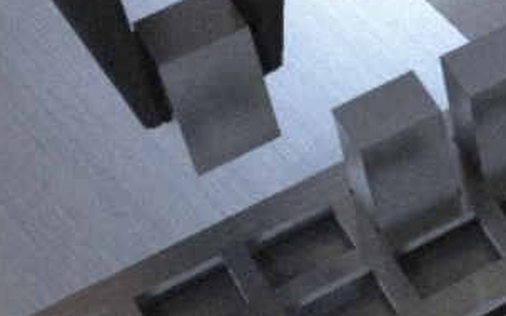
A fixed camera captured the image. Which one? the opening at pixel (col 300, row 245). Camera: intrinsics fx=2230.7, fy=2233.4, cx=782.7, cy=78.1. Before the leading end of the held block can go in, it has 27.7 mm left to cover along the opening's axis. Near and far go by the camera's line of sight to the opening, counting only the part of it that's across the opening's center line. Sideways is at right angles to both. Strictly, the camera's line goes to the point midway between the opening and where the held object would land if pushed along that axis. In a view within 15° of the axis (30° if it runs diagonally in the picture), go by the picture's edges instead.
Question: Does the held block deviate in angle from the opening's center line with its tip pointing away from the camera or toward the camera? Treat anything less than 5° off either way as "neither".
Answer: neither
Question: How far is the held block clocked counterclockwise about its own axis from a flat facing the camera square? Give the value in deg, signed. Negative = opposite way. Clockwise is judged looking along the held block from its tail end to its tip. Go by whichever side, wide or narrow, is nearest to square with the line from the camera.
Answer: 10.3
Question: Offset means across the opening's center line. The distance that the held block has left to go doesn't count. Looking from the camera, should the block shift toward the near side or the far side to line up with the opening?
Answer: Near side
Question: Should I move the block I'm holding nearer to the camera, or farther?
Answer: I should move it nearer.
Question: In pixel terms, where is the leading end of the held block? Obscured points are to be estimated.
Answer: (226,135)
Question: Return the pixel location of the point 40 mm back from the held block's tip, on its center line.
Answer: (193,36)
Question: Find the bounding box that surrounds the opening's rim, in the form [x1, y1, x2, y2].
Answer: [242, 200, 357, 291]
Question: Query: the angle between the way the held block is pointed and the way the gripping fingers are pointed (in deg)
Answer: 0.0°
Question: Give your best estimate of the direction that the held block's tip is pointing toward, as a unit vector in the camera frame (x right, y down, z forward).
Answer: [0.00, 0.60, 0.80]
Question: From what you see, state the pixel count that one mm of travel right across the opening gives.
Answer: 4.0
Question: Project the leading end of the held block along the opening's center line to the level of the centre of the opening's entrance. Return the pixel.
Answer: (247,198)
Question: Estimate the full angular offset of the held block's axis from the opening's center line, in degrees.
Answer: 0.4°
